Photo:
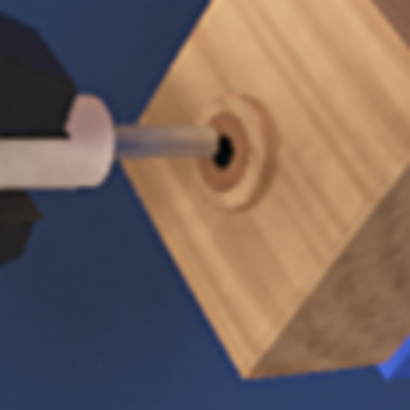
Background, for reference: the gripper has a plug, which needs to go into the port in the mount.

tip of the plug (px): [212, 142]
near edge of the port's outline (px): [234, 153]
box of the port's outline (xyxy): [211, 134, 234, 169]
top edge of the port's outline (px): [224, 134]
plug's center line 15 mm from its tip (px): [111, 141]
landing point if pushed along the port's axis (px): [225, 143]
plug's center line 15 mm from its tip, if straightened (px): [115, 134]
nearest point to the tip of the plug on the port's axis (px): [209, 151]
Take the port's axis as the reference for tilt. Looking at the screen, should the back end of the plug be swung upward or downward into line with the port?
upward
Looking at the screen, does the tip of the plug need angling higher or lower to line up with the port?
Lower
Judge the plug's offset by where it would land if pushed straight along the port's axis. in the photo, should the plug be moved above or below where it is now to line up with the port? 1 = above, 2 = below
2
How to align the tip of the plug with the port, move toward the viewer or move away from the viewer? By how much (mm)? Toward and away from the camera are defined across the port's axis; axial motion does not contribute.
0.3 mm away
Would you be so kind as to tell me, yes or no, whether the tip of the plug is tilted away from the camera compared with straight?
No
